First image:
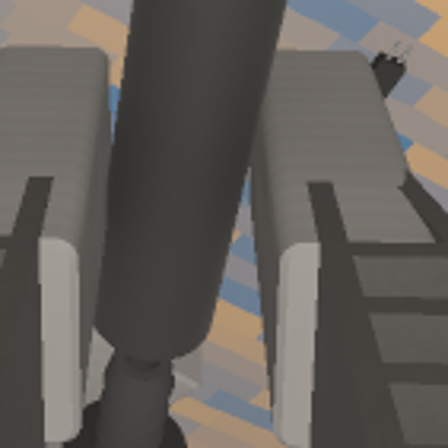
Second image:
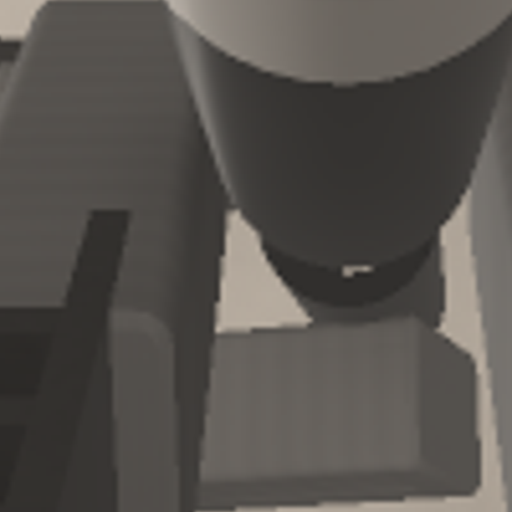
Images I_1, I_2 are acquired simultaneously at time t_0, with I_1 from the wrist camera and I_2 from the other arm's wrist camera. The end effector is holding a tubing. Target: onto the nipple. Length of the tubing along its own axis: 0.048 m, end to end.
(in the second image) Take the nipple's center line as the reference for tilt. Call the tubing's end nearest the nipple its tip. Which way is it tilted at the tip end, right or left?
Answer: left
